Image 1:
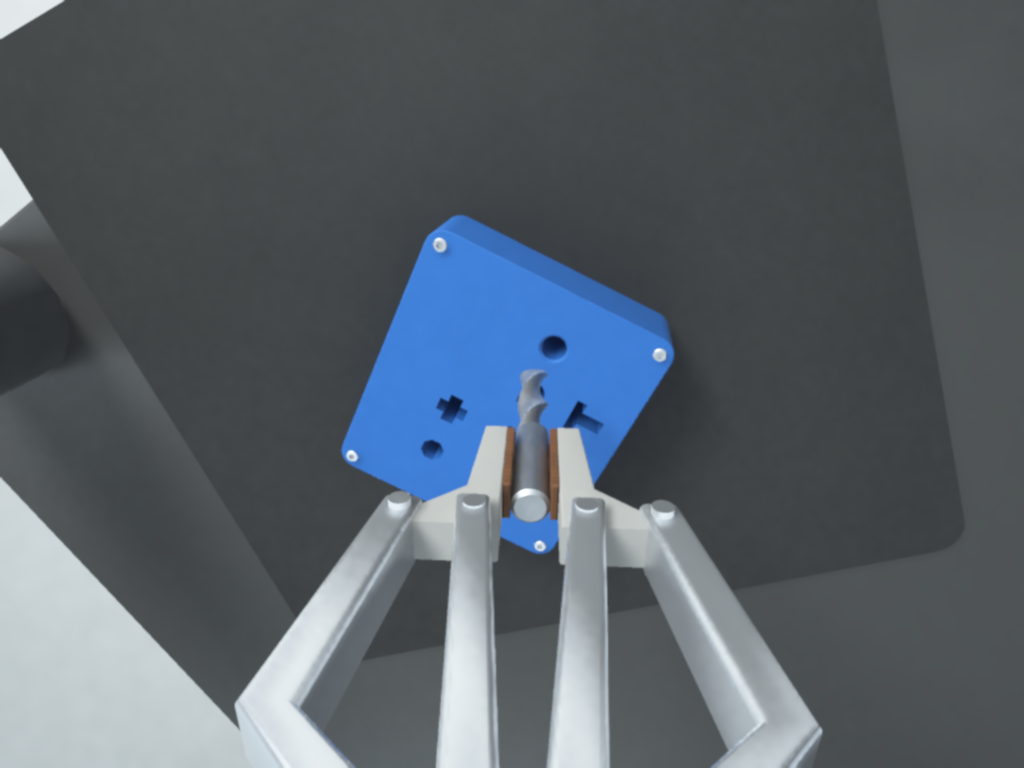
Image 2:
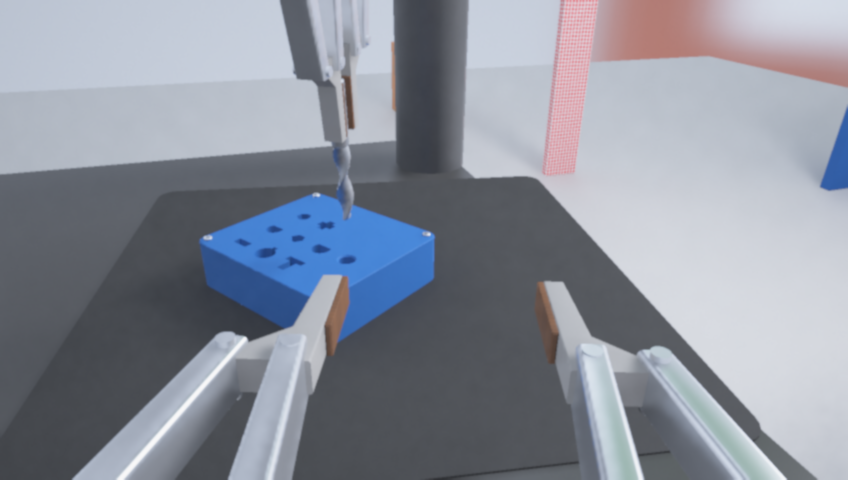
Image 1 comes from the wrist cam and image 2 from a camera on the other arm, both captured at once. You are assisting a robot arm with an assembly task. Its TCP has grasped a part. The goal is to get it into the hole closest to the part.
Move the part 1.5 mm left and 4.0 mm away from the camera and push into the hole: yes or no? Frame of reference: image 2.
No. That move goes the wrong way. Swing the part's tail end 6° away from the camera, pivoting on its leading end. Shift the part 1.5 mm left and 4.0 mm toward the camera. Then guide it straight in.
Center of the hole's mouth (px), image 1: x=553, y=348
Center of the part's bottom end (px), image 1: x=534, y=374
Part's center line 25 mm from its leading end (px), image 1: x=533, y=408
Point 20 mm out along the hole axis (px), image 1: x=548, y=370
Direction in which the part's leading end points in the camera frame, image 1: [0.04, -0.41, 0.91]
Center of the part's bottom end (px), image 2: x=347, y=216
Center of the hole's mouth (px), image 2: x=346, y=259
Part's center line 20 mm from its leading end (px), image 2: x=343, y=183
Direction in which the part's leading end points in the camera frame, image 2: [0.01, 0.84, 0.54]
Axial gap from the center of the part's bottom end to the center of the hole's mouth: 24.1 mm
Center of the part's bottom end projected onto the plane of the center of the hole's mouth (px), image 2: x=349, y=255
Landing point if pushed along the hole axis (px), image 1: x=542, y=348
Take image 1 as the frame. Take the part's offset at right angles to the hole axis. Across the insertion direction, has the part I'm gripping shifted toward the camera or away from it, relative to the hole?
It has shifted away from the camera.
